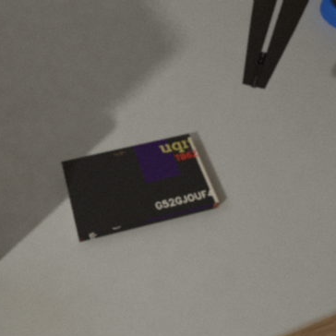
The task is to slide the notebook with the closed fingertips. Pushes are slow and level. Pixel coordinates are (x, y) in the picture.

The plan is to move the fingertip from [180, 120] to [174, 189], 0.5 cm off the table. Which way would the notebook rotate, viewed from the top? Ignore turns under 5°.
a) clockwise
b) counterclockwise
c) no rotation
a
